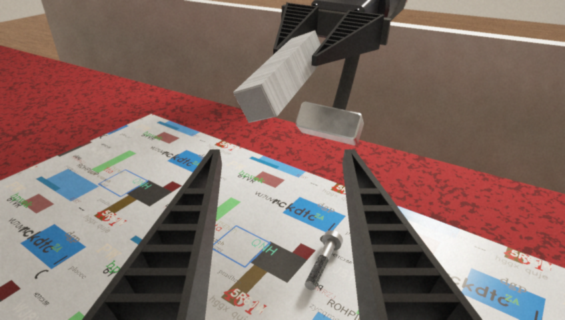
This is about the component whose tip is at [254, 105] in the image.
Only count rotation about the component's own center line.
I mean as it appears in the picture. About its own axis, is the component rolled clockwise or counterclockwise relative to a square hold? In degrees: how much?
counterclockwise, 26 degrees
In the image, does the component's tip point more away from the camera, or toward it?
toward
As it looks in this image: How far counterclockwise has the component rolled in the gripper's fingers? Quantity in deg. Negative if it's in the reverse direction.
26
